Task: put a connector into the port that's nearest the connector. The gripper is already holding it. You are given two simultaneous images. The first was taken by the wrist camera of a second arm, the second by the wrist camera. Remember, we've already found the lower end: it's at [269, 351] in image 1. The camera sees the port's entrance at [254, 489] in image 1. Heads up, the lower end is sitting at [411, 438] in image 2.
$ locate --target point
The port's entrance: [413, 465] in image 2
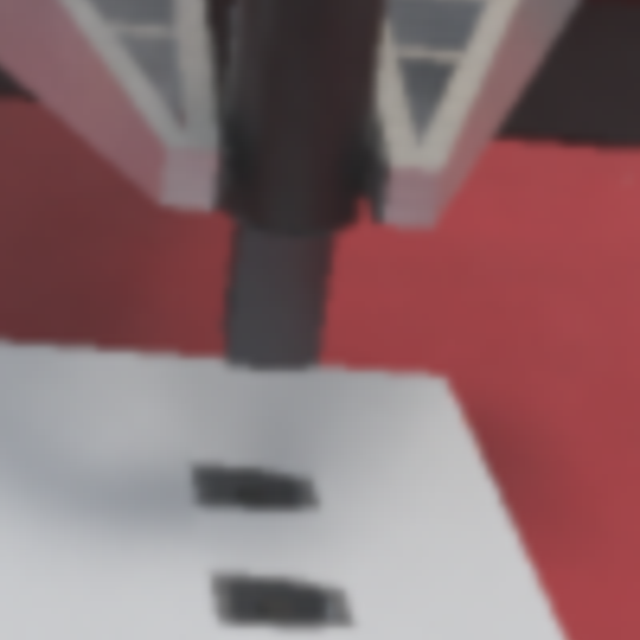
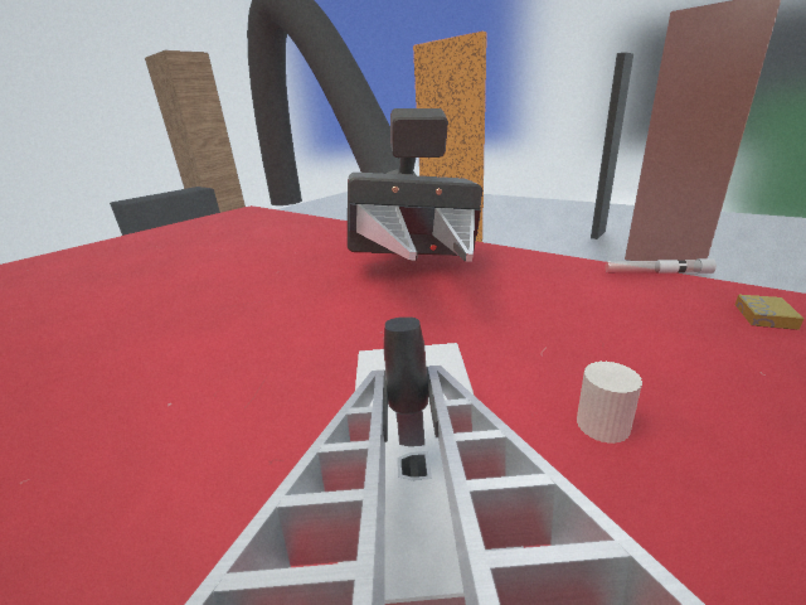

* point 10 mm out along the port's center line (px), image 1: [268, 368]
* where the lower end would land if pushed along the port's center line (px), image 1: [254, 489]
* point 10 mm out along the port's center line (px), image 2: [411, 441]
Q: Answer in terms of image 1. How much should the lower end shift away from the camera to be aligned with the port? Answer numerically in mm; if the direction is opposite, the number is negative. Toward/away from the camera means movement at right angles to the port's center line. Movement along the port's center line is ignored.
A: -0.1
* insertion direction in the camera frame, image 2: [0.07, 0.90, 0.44]
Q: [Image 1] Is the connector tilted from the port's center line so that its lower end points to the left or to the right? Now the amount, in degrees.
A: 1° left
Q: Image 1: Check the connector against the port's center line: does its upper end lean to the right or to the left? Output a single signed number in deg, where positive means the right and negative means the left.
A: 1
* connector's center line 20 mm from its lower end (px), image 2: [406, 377]
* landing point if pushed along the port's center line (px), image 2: [413, 466]
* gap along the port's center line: 11.3 mm
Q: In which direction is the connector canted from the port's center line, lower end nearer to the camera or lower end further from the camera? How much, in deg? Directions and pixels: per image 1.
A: 7° further
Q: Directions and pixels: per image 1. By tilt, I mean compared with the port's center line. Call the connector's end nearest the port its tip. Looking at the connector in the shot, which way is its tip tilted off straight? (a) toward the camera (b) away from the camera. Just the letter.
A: b
